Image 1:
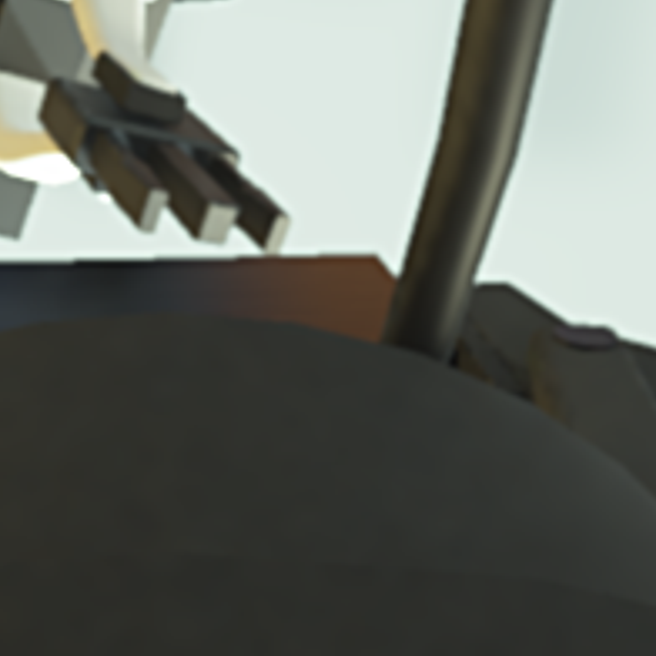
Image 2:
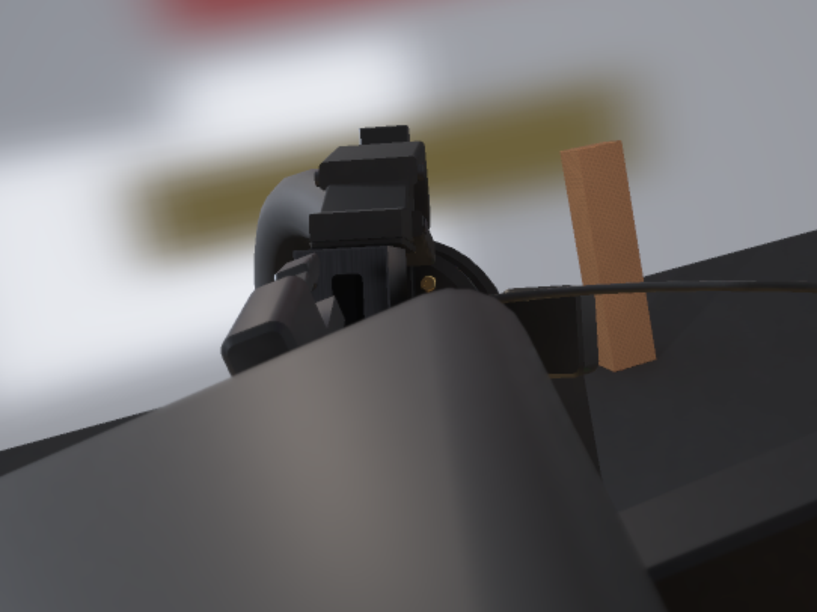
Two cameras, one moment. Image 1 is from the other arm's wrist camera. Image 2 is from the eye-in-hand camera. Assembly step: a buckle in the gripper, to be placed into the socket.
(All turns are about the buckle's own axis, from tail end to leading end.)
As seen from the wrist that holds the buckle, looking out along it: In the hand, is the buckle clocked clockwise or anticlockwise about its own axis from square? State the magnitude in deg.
clockwise, 3°

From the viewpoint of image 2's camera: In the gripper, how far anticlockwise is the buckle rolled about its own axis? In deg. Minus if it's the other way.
-3
